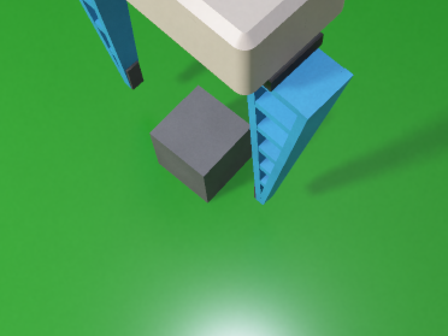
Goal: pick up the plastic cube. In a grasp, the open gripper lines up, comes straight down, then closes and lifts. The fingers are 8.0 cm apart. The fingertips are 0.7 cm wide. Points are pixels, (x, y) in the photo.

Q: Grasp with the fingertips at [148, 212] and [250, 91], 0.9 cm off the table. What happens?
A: It's held firmly, and lifts cleanly.
